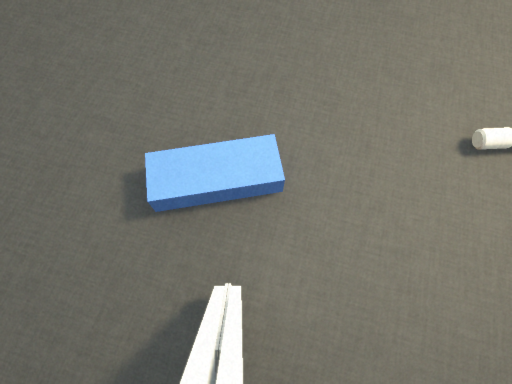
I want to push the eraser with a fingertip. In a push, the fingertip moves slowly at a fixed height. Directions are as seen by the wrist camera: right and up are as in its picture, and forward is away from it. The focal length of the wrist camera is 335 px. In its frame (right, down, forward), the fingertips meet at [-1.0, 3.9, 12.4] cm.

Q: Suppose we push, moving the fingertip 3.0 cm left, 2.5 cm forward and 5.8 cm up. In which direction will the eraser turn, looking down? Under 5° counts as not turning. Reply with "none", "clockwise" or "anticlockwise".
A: clockwise
